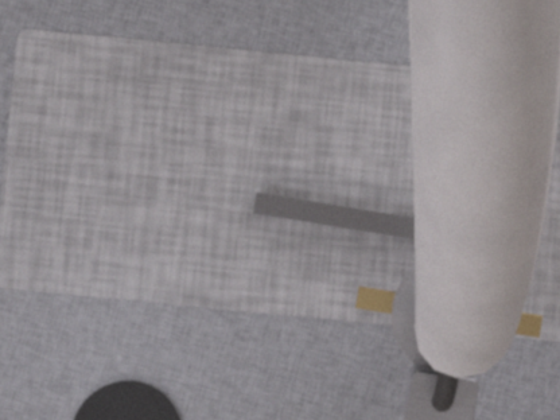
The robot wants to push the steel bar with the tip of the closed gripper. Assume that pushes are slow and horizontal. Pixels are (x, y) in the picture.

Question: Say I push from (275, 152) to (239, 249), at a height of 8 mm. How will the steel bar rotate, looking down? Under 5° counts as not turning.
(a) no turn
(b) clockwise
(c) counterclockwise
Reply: c
